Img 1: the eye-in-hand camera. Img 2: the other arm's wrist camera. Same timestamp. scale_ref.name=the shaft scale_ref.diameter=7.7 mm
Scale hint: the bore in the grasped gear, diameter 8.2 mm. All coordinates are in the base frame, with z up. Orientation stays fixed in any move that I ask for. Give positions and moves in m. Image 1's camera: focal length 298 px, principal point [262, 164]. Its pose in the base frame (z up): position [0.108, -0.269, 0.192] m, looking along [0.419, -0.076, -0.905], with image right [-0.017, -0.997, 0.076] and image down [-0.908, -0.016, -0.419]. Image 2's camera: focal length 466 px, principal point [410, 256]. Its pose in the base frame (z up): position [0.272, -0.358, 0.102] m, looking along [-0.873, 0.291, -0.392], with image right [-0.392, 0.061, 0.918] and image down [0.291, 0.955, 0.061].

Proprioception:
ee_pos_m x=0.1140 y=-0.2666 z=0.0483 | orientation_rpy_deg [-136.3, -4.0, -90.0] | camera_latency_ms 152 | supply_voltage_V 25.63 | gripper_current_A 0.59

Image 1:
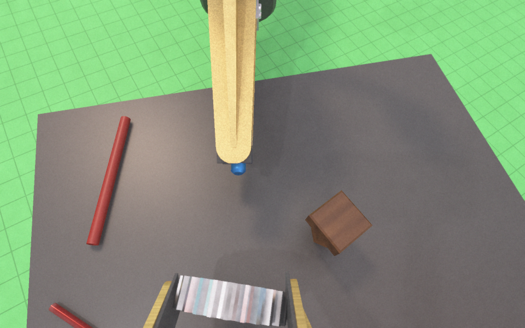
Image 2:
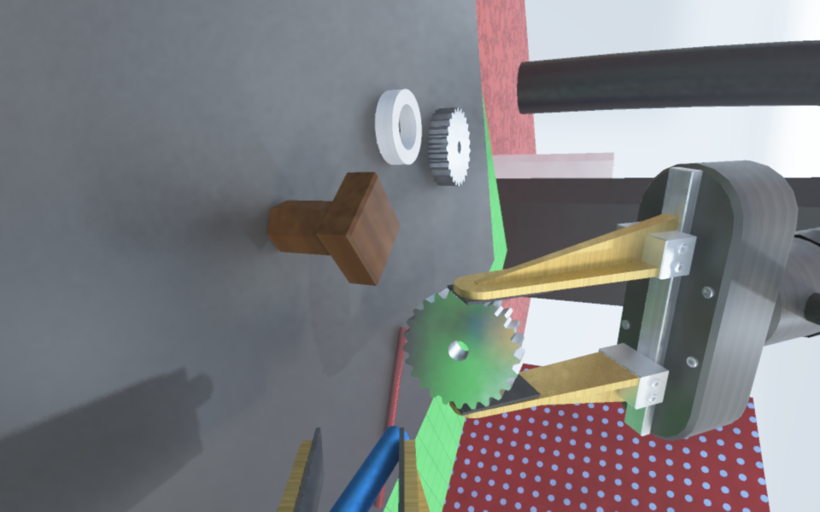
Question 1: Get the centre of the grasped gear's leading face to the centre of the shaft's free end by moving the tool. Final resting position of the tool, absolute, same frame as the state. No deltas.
x=0.1675 y=-0.2672 z=0.0470
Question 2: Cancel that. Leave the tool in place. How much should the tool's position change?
x=0.0000 y=0.0000 z=0.0000
